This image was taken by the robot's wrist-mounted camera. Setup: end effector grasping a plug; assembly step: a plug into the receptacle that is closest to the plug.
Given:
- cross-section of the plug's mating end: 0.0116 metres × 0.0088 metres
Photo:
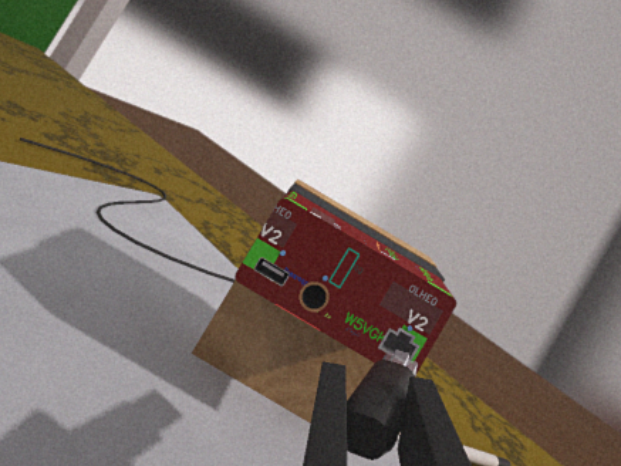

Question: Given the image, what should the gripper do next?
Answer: Swing the plug's rear end 14° right and 13° away from the camera, pivoting on its tip. Twist it 21° clockwise, as seen from its rear end. Shift the plug 1 mm right and 1 mm toward the camera. Then slide it straight in.
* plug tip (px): (400, 366)
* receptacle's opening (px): (398, 346)
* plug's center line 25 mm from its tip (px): (386, 392)
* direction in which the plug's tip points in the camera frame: [0.27, 0.17, 0.95]
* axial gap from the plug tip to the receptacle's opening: 13 mm
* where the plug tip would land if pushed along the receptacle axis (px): (396, 351)
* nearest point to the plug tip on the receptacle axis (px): (403, 362)
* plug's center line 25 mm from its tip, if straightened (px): (410, 406)
